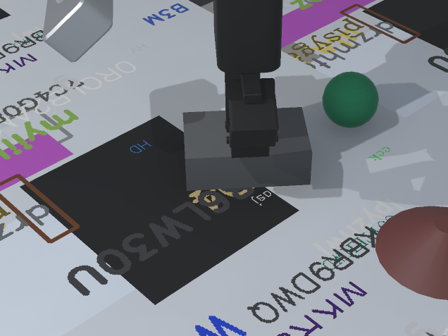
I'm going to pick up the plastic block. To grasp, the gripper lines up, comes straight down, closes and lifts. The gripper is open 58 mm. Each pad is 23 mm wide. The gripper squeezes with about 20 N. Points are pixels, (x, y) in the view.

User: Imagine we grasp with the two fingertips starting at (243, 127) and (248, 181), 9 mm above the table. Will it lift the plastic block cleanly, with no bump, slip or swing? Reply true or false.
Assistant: true
